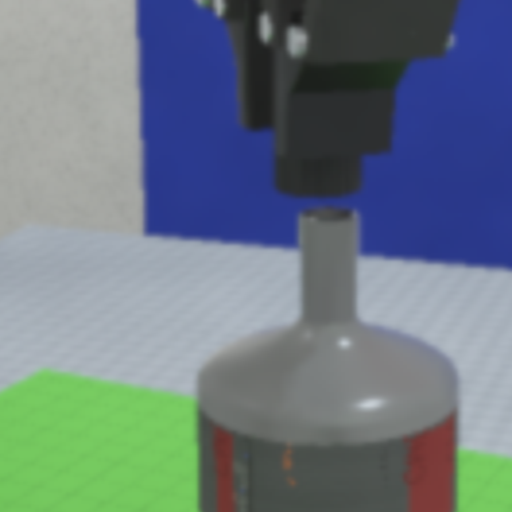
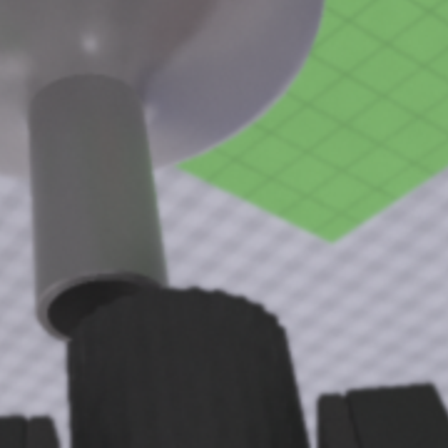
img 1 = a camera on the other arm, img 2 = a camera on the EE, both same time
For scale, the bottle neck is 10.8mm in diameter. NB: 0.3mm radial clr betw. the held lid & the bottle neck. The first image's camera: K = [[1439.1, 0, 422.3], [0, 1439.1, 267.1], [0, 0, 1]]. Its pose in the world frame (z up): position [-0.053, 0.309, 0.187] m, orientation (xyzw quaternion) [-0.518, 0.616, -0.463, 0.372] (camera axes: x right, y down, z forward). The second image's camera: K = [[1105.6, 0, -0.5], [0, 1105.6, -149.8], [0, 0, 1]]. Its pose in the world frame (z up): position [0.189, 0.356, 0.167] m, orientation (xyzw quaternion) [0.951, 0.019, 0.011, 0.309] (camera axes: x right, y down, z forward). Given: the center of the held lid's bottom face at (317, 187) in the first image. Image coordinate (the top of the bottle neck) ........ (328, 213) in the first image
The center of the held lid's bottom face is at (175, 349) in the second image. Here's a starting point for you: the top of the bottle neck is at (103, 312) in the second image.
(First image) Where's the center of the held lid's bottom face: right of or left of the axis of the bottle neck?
left
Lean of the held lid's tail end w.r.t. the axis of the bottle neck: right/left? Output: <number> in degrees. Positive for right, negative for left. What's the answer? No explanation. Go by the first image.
0
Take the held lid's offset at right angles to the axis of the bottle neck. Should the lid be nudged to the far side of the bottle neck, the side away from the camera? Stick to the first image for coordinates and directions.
No
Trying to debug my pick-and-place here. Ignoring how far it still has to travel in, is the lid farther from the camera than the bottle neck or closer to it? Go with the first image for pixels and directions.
Farther
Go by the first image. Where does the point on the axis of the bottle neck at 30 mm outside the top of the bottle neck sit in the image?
(328, 50)
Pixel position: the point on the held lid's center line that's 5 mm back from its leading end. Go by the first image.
(317, 161)
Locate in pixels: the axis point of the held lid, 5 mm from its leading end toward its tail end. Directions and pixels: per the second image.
(184, 417)
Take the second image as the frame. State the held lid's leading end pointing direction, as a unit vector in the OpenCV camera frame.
[0.00, -0.59, 0.81]
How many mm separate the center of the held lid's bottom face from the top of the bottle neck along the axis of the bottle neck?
3.8 mm
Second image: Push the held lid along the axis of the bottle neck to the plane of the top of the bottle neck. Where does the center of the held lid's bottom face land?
(169, 302)
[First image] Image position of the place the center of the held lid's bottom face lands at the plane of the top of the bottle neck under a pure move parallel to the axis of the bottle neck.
(317, 207)
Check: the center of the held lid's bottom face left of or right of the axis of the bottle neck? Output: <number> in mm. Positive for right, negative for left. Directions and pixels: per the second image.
5.1
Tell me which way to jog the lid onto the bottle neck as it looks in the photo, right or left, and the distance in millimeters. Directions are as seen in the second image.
Left, 5.1 millimeters
